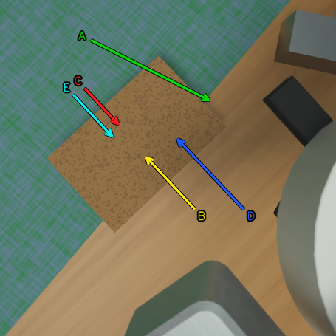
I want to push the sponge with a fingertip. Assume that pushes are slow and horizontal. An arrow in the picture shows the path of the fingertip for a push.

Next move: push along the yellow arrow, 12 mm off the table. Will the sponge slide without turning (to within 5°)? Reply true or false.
true
